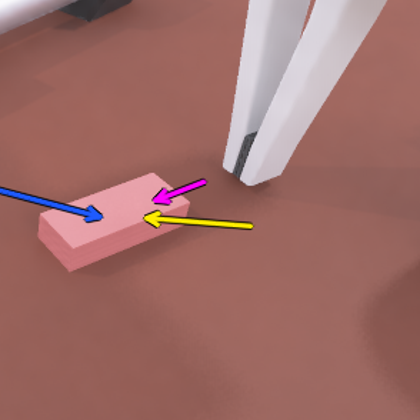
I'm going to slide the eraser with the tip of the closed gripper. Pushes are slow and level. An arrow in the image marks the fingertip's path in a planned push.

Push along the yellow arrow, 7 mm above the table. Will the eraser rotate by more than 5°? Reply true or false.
true
